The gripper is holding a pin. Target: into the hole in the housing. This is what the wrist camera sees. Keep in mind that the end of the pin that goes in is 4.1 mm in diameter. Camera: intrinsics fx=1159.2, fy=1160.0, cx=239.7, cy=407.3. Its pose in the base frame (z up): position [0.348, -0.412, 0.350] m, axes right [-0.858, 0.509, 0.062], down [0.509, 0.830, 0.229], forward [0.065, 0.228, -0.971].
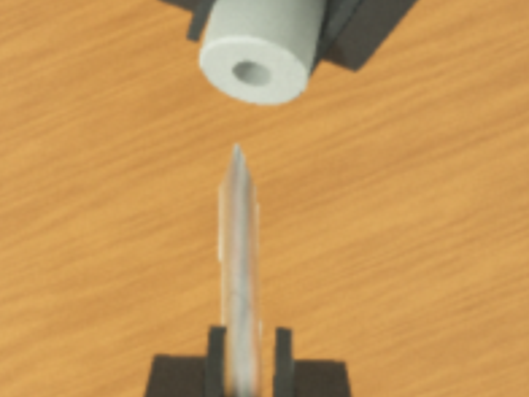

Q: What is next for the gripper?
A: Tilt the pin's rear end 12° to the left and 12° further from the camera, pivoting on its tip. Move the pin 2 mm further from the camera. Then push it straight in.

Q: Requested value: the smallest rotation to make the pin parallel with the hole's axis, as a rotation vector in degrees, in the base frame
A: [-4, 13, -10]

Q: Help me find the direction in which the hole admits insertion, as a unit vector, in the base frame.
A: [-0.64, -0.60, -0.49]

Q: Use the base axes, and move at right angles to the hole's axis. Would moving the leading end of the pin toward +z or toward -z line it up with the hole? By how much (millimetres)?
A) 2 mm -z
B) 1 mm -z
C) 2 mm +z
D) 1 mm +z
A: A

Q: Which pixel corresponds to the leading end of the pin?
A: (236, 146)

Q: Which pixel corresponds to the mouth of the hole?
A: (252, 74)

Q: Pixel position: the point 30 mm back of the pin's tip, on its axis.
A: (243, 382)

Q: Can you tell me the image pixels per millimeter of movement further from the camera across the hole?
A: 4.9

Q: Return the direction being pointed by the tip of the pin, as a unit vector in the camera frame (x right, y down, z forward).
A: [-0.02, -0.89, 0.46]

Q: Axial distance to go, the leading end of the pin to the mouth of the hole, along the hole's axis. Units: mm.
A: 11 mm

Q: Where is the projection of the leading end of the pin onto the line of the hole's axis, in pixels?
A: (232, 154)

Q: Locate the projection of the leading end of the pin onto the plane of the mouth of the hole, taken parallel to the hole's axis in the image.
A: (257, 64)
